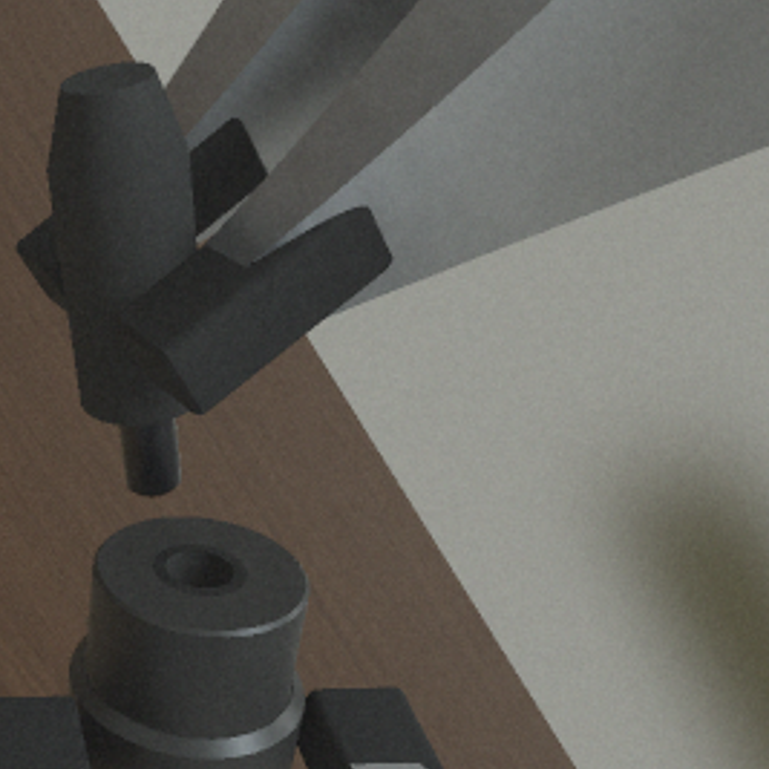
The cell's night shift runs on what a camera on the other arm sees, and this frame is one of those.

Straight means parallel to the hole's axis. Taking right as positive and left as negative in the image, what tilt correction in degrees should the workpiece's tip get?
-10.1°

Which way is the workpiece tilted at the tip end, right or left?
Right

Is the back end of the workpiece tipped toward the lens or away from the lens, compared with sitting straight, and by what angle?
Toward the lens, 5.3°

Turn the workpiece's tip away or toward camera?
toward

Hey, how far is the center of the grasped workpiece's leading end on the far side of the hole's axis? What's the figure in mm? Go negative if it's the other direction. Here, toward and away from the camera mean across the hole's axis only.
9.4

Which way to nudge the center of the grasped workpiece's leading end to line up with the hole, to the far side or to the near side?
Near side
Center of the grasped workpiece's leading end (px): (154, 486)
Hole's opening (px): (199, 569)
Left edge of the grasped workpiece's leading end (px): (134, 487)
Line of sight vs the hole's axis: 56.5°
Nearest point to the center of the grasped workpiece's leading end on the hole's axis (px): (203, 543)
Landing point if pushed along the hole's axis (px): (151, 511)
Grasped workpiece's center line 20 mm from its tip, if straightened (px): (174, 300)
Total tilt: 11.4°
